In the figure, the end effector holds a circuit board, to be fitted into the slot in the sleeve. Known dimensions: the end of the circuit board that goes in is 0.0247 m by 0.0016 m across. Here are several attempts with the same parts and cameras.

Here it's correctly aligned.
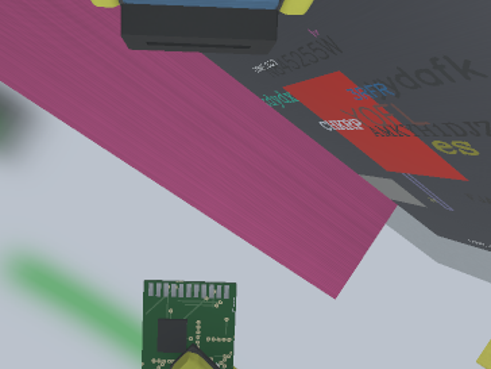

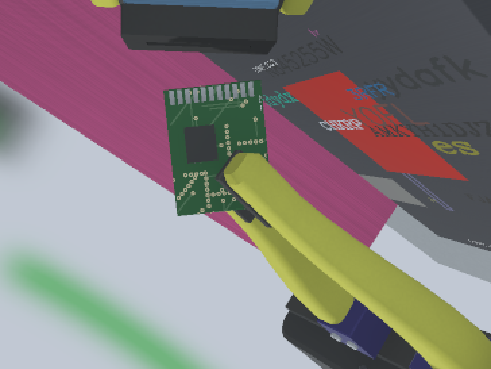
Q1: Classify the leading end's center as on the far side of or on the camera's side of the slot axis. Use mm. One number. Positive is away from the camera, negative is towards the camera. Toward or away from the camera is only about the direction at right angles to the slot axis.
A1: 0
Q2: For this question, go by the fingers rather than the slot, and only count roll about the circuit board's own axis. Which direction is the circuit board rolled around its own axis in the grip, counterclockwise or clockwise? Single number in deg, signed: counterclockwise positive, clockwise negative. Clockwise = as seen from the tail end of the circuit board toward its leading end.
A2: +24.7
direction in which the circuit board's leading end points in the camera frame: [-0.11, -0.99, -0.05]

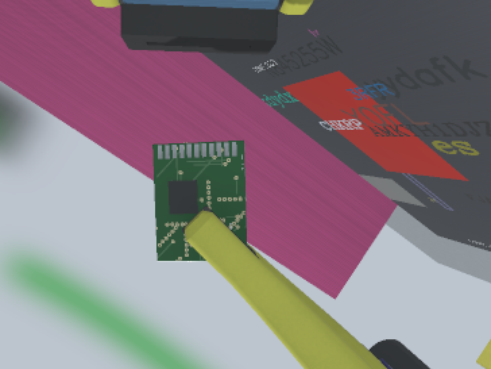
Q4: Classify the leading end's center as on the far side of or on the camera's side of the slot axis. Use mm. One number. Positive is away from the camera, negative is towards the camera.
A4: +4
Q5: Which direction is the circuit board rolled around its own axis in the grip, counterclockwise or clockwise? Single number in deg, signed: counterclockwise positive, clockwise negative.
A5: +9.2
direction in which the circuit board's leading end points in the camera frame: [-0.03, -1.00, -0.05]

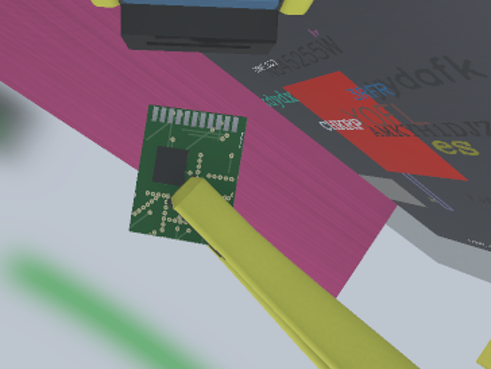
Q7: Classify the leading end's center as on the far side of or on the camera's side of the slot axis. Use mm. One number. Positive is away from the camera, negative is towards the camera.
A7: -4
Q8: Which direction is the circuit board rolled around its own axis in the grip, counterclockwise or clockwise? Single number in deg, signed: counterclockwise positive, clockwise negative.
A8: +15.5
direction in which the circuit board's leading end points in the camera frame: [0.16, -0.99, 0.00]

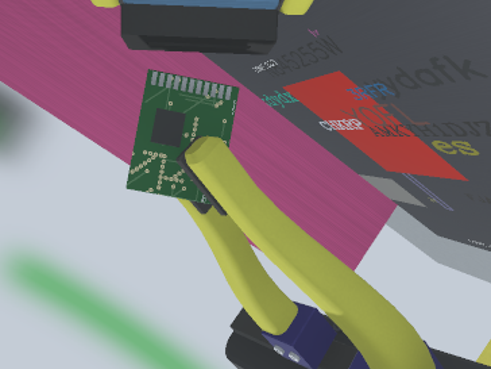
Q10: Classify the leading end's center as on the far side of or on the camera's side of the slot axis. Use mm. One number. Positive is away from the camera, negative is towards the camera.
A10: +6
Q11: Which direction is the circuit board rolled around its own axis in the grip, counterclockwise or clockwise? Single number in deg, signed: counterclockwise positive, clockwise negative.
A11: +28.1
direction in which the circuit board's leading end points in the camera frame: [0.18, -0.98, 0.04]

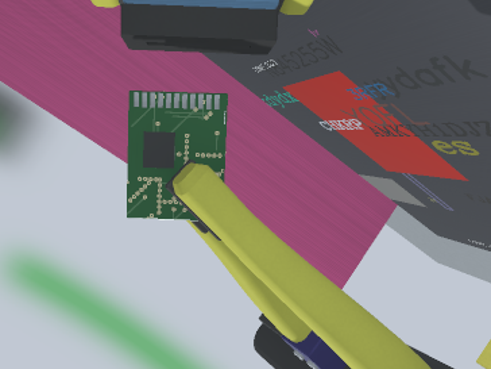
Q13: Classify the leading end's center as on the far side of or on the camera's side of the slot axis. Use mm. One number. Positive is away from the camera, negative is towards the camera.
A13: -2
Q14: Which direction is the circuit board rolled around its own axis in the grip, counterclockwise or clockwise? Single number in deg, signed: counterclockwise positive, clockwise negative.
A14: +25.3
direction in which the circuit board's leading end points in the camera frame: [0.04, -0.99, -0.10]
